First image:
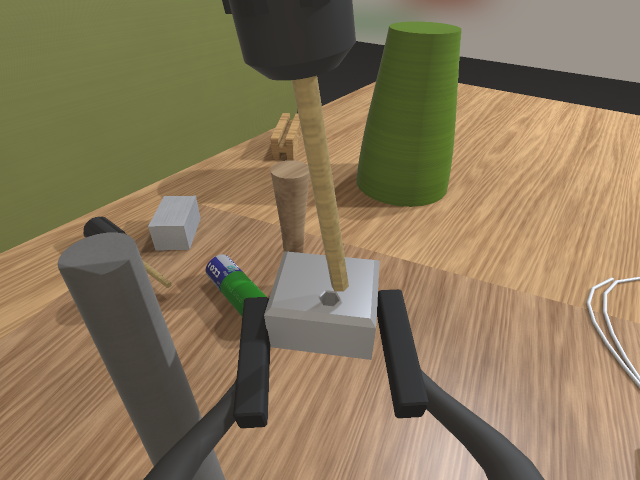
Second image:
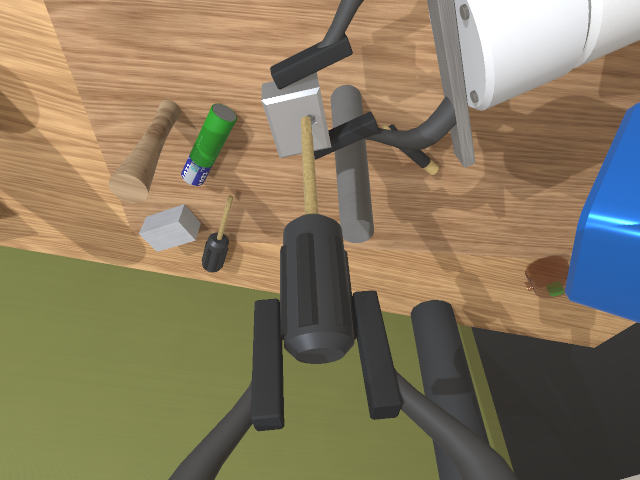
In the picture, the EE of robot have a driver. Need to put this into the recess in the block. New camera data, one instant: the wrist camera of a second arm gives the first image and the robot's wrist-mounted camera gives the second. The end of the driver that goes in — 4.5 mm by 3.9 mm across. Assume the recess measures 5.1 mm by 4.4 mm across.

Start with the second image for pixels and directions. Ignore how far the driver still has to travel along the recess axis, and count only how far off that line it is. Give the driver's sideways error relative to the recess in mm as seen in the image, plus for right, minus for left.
-1.6 mm

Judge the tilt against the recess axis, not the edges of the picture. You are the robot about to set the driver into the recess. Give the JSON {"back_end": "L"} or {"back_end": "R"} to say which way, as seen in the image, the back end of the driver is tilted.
{"back_end": "L"}

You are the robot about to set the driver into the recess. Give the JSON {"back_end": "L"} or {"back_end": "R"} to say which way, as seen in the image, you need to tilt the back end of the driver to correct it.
{"back_end": "R"}

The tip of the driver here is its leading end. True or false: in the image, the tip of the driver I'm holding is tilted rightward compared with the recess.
True

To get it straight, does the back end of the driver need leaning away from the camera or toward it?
Toward the camera

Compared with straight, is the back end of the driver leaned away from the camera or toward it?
Away from the camera

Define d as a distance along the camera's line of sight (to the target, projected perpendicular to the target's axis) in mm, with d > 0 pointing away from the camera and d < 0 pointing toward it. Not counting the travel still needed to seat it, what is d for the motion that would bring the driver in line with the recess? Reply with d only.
2.4

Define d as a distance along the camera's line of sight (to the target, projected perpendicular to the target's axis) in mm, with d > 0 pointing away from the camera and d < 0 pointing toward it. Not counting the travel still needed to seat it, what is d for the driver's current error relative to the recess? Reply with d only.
-2.4

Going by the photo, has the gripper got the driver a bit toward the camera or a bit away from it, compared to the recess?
A bit toward the camera, 2.4 mm.
